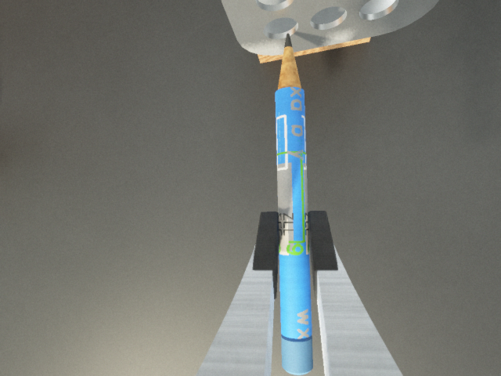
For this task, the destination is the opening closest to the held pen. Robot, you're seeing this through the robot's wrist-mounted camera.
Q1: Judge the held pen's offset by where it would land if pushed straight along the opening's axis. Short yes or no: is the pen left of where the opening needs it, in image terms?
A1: No
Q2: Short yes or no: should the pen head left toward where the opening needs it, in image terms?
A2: Yes
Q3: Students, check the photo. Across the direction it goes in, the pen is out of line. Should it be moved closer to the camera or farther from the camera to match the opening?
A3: Closer
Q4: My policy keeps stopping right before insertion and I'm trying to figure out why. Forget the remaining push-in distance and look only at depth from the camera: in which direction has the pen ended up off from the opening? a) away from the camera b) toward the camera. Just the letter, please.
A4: a
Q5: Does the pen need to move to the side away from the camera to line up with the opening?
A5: No
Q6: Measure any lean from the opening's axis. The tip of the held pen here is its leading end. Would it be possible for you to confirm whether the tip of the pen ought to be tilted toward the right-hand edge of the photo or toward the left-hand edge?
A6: It ought to be tilted toward the left-hand edge.
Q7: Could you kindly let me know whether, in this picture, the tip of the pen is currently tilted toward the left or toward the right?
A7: The tip is tilted toward the right.
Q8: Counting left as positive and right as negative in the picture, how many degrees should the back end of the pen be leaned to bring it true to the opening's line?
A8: -5.7°
